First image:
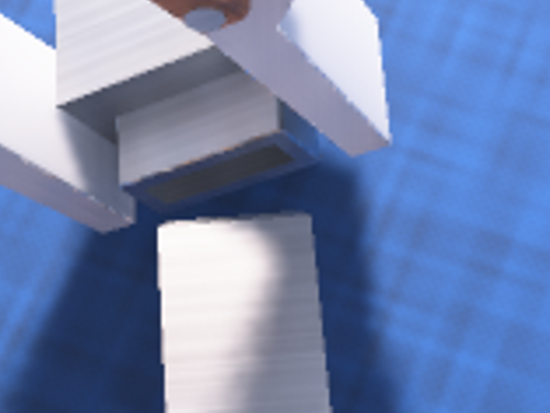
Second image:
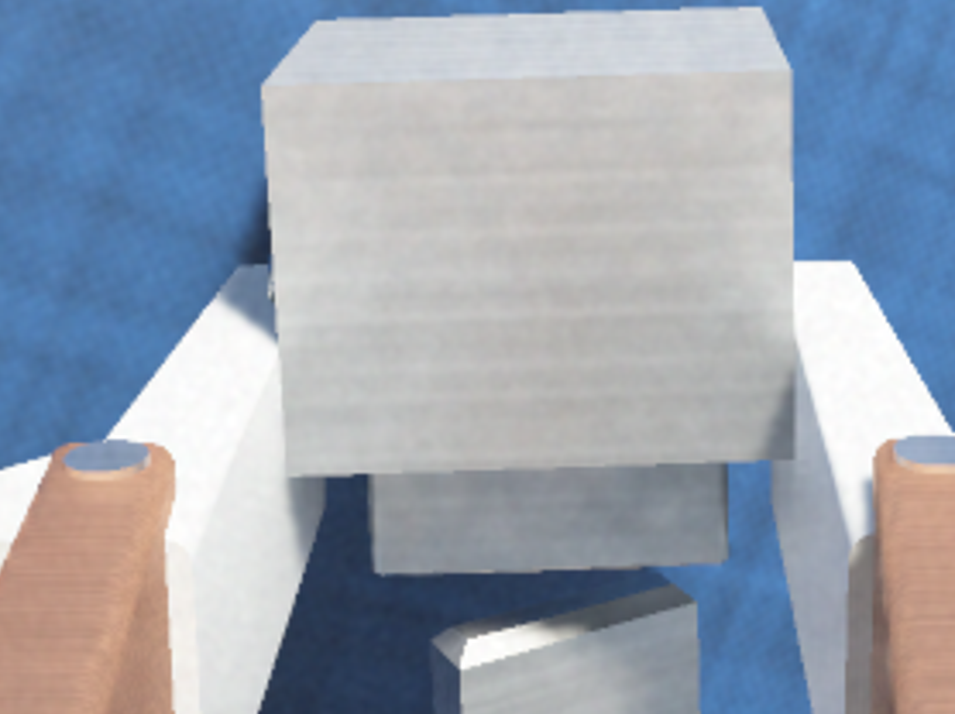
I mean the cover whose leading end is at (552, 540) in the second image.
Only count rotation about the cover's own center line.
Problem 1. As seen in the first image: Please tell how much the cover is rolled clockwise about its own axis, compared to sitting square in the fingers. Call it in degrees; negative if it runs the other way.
0

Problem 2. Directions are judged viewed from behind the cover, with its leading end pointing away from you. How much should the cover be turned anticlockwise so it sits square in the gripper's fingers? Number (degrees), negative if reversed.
0

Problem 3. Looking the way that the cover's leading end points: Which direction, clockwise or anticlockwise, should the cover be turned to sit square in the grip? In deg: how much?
0°
